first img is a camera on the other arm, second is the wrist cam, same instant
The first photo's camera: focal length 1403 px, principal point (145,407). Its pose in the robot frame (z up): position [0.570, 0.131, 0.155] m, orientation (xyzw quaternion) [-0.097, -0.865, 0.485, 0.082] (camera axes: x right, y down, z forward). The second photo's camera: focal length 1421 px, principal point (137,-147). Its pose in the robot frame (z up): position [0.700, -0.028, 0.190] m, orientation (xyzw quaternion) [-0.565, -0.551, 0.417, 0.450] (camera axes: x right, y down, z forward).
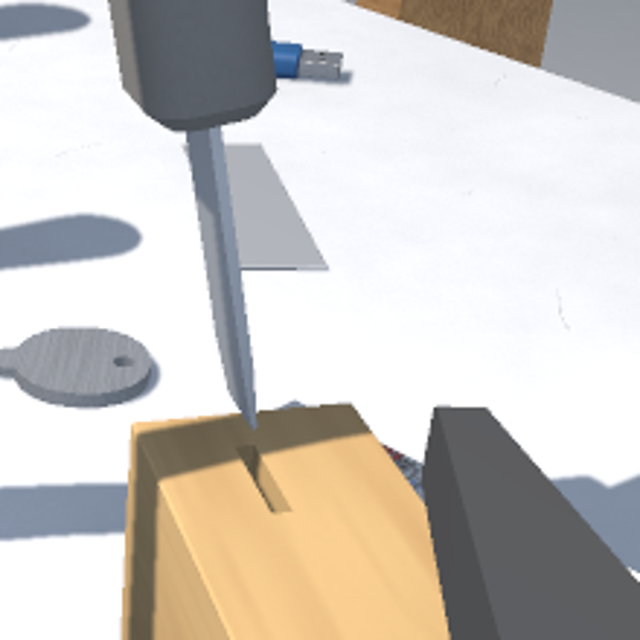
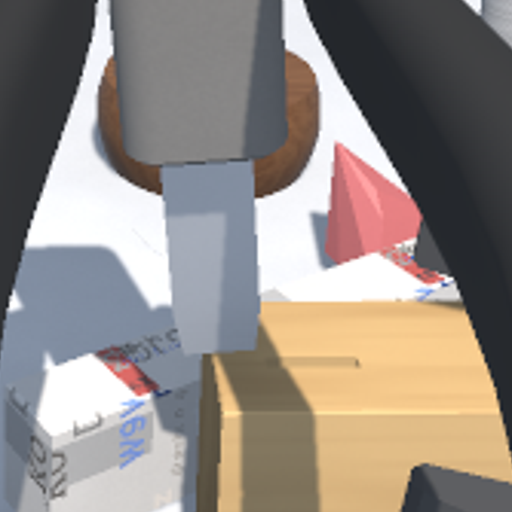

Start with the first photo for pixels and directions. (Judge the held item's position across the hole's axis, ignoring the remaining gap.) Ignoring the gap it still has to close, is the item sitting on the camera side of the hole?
No

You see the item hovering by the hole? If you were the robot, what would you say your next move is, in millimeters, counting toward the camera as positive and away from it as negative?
+13.1 mm
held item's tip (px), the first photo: (242,409)
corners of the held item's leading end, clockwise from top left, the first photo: (228,392), (233,391), (257,428), (251,429)
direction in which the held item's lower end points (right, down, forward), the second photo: [0.08, 0.90, 0.42]

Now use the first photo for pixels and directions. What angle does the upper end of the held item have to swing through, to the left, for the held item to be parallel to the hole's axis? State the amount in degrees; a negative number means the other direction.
-12

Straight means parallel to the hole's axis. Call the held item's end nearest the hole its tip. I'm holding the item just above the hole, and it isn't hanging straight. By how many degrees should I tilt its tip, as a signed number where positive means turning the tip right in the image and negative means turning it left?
-12°
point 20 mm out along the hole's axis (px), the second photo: (320,238)
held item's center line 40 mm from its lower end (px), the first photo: (195,82)
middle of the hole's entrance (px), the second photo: (312,362)
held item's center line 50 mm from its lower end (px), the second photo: (199,63)
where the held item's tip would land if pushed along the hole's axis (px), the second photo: (219,355)

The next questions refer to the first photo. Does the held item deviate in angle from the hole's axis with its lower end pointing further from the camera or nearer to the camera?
nearer

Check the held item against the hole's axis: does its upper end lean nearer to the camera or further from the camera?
further

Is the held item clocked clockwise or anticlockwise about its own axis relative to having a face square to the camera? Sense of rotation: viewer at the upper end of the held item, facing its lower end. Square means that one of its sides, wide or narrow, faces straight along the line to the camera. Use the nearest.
anticlockwise
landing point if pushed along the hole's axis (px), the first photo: (241,415)

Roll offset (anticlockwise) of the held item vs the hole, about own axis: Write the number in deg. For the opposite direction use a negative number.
-2
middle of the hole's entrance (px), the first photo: (262,478)
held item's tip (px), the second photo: (219,350)
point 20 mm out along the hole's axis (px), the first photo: (279,319)
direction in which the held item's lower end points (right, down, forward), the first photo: [0.16, 0.87, 0.46]

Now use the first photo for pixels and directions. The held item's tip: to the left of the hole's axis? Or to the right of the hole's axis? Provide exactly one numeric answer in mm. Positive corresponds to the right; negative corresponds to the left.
-3.1

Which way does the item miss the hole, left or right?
left

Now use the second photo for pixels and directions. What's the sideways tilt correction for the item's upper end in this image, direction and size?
Right, 4°

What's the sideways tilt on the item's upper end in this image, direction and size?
Left, 4°
